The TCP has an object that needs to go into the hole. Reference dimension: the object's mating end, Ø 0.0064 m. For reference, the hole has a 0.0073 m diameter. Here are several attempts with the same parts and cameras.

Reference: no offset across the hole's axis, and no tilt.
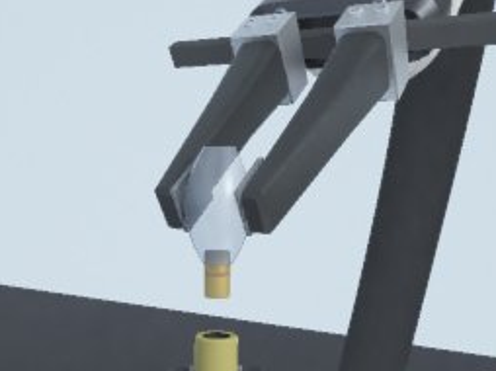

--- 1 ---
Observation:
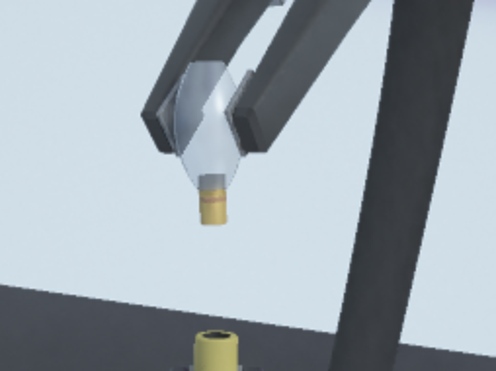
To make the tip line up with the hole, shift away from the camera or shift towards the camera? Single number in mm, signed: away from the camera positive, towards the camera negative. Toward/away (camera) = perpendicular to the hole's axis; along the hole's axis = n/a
3.6
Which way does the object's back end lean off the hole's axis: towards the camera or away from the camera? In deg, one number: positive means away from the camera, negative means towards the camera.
-6
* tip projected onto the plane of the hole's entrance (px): (212, 338)

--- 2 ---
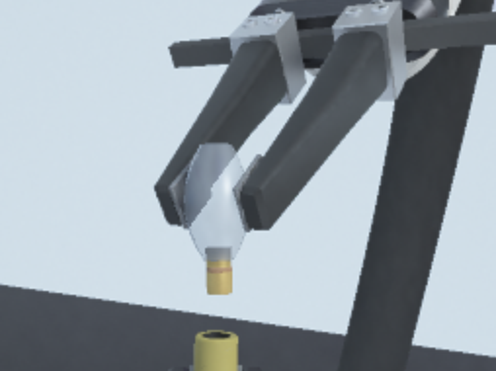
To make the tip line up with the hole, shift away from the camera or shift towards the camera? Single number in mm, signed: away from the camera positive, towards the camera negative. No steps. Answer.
-1.3
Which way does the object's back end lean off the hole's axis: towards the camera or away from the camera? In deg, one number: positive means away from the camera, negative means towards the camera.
2
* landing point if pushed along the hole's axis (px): (218, 334)

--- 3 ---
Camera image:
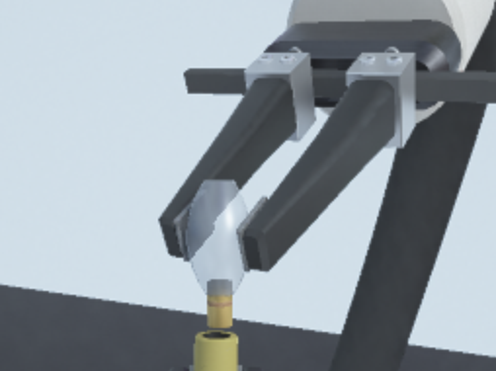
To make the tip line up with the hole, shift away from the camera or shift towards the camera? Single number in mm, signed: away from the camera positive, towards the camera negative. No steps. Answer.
-4.0
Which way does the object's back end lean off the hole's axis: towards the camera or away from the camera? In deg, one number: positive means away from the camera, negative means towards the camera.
-2
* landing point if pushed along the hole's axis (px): (220, 331)

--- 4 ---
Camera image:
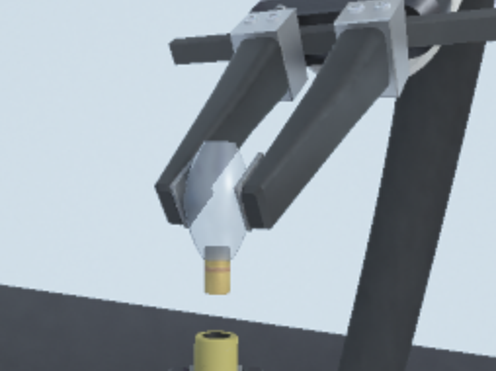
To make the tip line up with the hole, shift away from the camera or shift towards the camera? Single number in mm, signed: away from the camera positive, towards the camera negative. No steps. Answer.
0.0
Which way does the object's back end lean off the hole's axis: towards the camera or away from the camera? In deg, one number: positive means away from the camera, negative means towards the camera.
0
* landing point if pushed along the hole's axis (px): (216, 335)

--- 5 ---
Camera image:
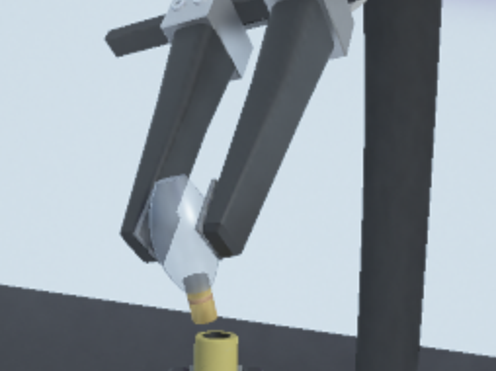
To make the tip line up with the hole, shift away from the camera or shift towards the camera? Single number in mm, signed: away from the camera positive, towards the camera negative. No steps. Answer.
-3.4
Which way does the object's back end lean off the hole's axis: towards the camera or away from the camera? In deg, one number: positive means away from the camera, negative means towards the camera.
-9
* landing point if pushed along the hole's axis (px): (205, 332)

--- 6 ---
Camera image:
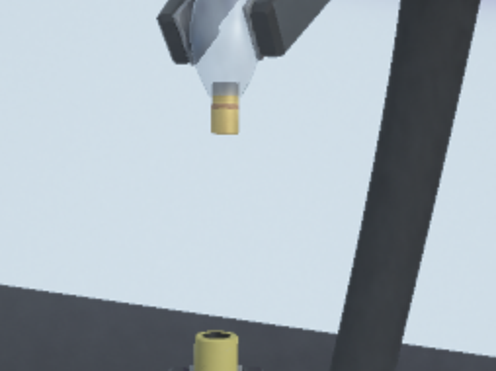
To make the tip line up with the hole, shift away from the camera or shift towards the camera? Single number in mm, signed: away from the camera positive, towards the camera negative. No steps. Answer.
3.2
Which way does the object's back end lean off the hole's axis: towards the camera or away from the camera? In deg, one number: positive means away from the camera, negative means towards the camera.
-2
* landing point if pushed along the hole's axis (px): (221, 338)
